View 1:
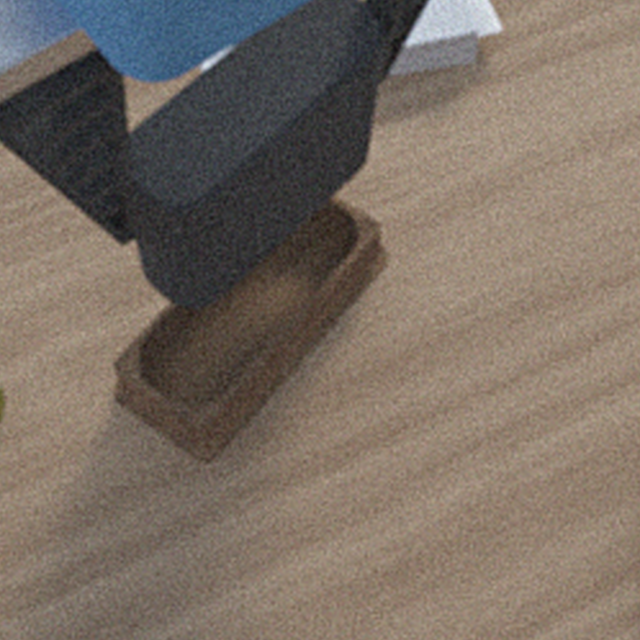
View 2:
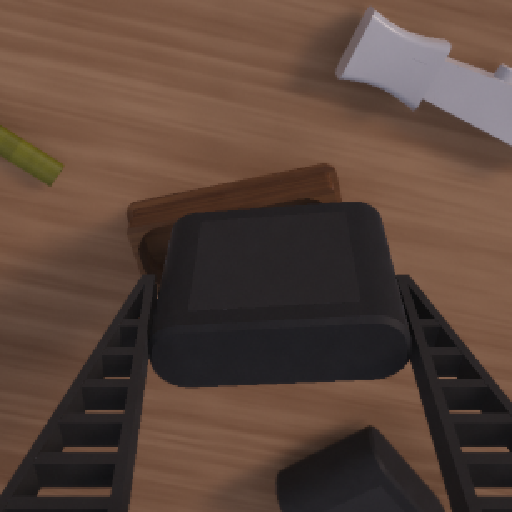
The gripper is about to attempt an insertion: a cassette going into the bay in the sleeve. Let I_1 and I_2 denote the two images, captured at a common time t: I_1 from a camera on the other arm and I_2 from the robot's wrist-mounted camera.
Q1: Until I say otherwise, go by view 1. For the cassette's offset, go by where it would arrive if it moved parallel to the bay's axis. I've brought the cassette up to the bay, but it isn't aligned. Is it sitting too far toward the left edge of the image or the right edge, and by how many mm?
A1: The right edge, 3.4 mm
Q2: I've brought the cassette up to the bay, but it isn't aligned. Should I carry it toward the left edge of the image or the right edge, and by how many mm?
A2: The left edge, 3.4 mm
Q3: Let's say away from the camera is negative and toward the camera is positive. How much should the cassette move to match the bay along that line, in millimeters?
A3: +14.0 mm
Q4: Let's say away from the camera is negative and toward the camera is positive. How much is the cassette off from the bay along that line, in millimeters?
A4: -14.0 mm
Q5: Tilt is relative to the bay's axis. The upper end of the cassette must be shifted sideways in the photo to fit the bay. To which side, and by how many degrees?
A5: Left, 2°
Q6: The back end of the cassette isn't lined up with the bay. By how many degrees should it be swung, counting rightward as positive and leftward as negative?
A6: -2°
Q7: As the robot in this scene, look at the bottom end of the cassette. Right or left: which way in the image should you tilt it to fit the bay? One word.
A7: right
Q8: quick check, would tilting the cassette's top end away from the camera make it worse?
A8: no
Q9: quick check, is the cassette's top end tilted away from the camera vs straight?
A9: no
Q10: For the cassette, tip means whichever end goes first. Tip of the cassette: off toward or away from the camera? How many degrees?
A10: Away, 7°
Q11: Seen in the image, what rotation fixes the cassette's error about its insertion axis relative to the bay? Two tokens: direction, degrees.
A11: anticlockwise 6
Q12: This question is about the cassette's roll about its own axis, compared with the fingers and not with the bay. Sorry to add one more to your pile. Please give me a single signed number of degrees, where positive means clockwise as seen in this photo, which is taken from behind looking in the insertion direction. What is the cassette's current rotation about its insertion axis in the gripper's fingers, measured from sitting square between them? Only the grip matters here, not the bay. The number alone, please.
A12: -7
